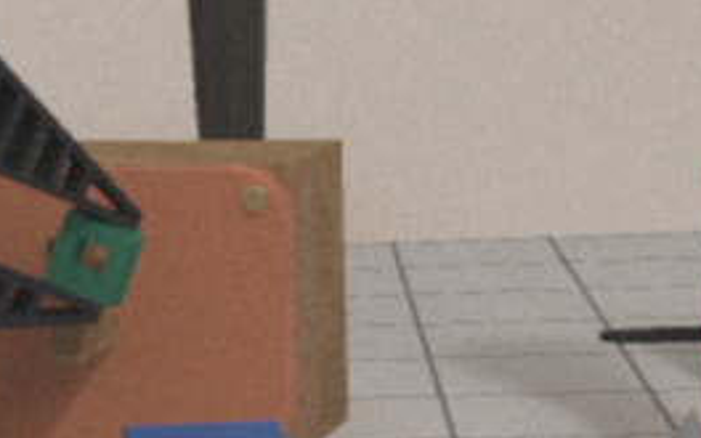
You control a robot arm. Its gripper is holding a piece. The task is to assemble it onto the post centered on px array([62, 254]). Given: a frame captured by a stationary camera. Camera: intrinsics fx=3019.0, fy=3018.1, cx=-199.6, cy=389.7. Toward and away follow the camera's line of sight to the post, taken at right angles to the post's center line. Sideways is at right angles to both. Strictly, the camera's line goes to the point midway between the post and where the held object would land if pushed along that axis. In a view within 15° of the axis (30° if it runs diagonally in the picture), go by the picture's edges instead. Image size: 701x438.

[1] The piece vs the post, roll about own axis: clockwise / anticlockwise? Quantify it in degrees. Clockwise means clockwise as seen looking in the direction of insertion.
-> clockwise, 23°
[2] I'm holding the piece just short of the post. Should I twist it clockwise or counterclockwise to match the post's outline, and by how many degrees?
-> Counterclockwise, 23 degrees.
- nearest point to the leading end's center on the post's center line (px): (56, 257)
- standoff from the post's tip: 3.2 mm
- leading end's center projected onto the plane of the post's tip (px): (106, 251)
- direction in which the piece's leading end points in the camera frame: [0.50, -0.18, 0.84]
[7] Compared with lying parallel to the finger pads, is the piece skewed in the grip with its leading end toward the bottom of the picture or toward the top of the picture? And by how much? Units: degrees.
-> up, 15°
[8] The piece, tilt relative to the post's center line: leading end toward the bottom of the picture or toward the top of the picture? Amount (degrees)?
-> down, 3°
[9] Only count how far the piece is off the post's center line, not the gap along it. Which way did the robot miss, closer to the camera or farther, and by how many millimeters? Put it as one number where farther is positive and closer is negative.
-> -8.3 mm
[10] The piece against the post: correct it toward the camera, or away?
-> away
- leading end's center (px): (101, 254)
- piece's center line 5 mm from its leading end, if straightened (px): (92, 258)
